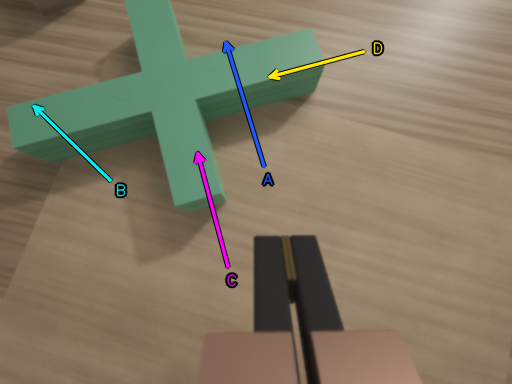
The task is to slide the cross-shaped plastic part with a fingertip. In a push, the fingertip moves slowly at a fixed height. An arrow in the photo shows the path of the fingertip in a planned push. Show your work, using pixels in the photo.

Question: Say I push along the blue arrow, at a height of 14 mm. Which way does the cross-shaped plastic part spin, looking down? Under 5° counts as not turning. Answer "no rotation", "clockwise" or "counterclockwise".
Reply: Center of mass: (175, 98)
Path: (263, 166) to (226, 42)
Looking along the push, its line passes 36 mm right of the center of mass.
Pushing on the right turns it counterclockwise.
Answer: counterclockwise
